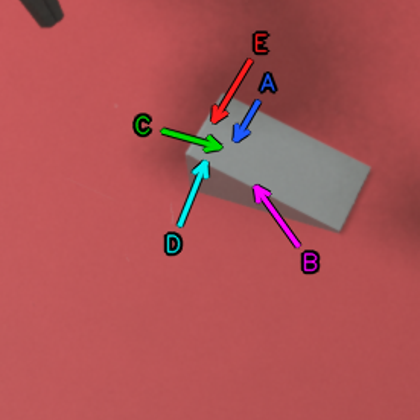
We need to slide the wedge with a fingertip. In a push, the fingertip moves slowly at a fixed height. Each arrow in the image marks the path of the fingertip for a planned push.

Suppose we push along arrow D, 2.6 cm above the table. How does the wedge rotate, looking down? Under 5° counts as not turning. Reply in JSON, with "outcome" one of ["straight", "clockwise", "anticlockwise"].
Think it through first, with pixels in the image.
The push goes from [180, 224] to [205, 163].
In the image, it goes mostly up.
The center of mass is at [259, 161]. Projected to the push's height, it's at [258, 148].
The push's line passes left of the center of mass.
Pushing up, left of the center of mass, turns it clockwise.
Answer: {"outcome": "clockwise"}
